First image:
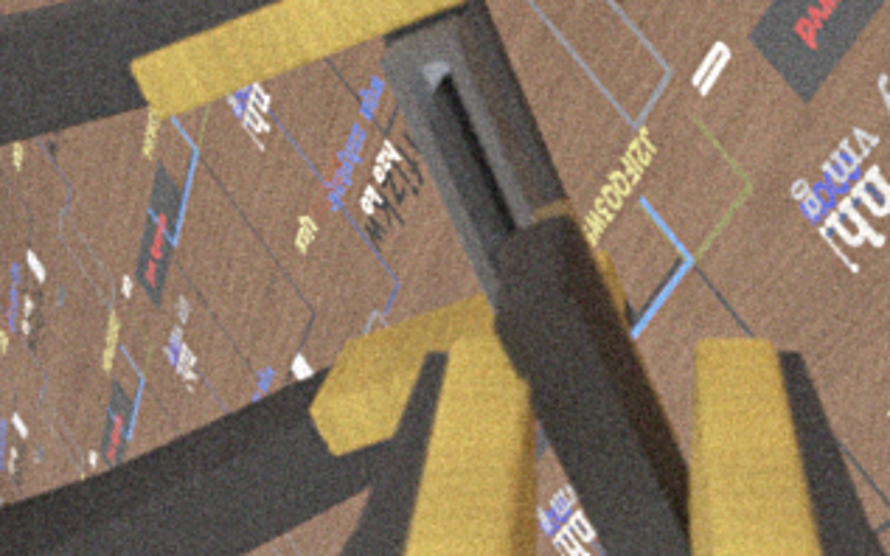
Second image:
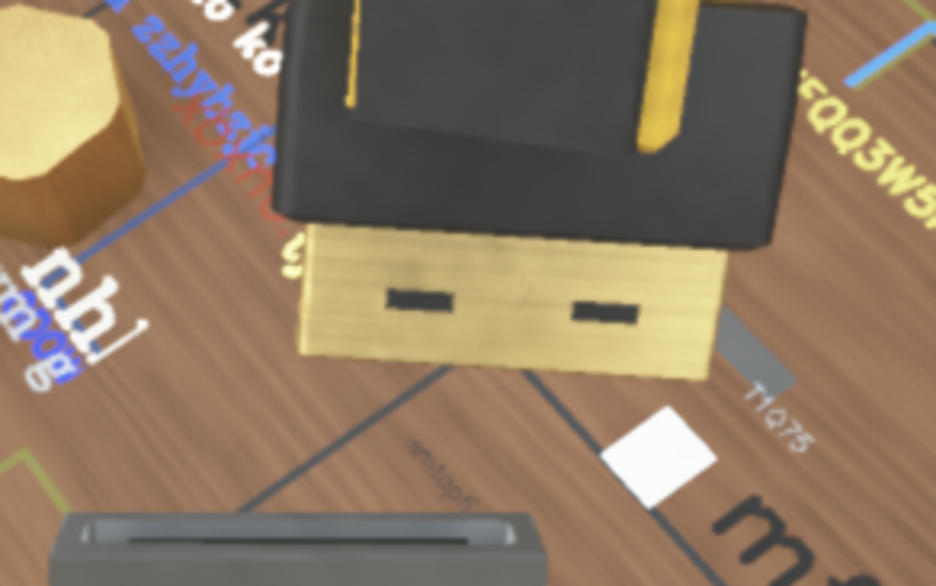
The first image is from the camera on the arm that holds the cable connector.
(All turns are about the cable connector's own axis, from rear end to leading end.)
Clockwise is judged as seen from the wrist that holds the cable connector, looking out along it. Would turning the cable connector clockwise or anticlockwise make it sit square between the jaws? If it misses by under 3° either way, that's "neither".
Clockwise
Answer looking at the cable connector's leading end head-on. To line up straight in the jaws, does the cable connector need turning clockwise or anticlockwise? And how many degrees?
22° anticlockwise
